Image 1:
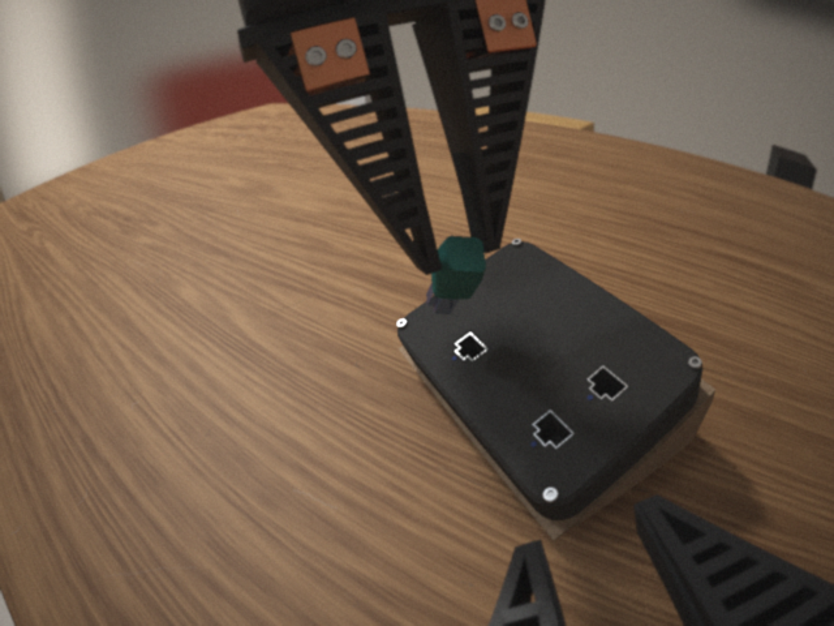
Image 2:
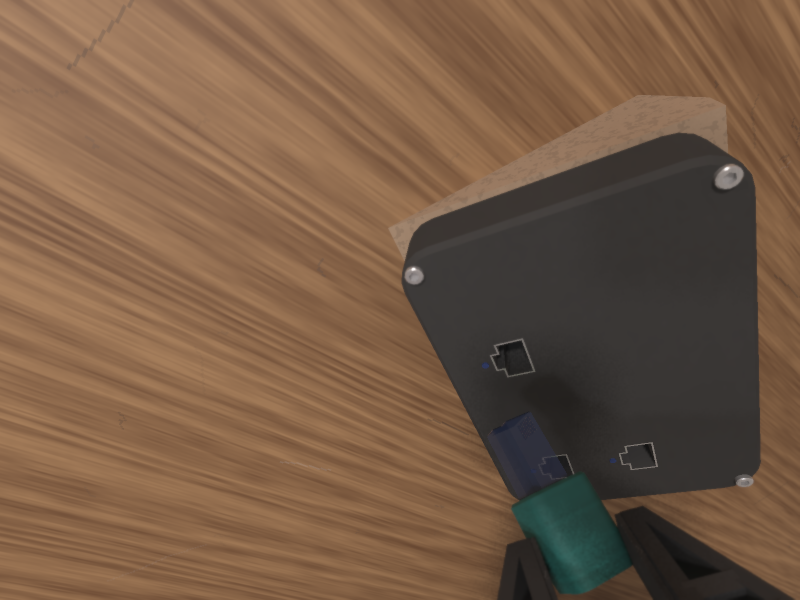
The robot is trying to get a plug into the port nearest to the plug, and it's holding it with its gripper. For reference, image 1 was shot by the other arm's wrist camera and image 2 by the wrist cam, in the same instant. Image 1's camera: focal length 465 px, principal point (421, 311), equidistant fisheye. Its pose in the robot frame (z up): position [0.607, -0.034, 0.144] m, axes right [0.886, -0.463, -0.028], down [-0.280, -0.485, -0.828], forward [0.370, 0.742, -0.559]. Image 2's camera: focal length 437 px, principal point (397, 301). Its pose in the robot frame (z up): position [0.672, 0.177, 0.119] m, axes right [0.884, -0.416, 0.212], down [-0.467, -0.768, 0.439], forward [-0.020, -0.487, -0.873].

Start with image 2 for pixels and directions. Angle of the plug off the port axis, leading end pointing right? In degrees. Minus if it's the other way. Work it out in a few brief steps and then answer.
Leading end at (509, 424)
30 mm back along its center line: (586, 563)
If it were straight, that would be at (520, 561)
The difference has a component of 69.7 px right
At about 5.61 px/mm, that's 69.7 / 5.61 = 12.4 mm
Its back end leans asin(12.4 / 30) = 24° that way, so its leading end points left
Answer: -24

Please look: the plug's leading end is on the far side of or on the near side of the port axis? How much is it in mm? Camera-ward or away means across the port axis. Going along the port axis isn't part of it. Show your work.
Image 2: leading end at (509, 424), port at (514, 358)
Image 1: leading end at (440, 300), port at (471, 346)
Let g be the gap along the axis, d the offset away from image 2's camera, and s the offset to the right in image 2
s ≈ -2.8 mm
In image 2 it looks 14.9 mm out along the axis: 0.68 g + 0.73 d + 0.01 s = 14.9
In image 1 it looks 20.6 mm out along the axis: 0.67 g - 0.74 d + 0.03 s = 20.6
Solving: g = 26.3 mm, d = -4.1 mm
Answer: 4.1 mm to the near side

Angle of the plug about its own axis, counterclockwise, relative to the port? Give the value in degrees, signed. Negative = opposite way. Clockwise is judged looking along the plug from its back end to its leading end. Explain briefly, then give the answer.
Across its leading end, its midline runs from (493, 431) to (525, 417)
Matched to the port, that would run from (492, 432) to (526, 415)
So it's rolled about 27° clockwise
Answer: -27

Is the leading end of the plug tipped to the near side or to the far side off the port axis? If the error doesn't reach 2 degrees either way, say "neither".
Near side

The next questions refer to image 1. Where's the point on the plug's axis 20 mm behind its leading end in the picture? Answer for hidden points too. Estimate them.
(454, 273)

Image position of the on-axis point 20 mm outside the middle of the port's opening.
(456, 314)

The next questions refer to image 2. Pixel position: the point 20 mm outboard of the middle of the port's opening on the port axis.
(520, 414)

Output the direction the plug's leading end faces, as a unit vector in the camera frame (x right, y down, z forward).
[-0.39, -0.79, 0.48]

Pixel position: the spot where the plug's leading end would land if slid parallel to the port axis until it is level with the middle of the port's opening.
(503, 348)

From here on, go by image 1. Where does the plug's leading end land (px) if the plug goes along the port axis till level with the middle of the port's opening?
(461, 343)

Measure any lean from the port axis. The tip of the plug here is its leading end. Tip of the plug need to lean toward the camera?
Yes
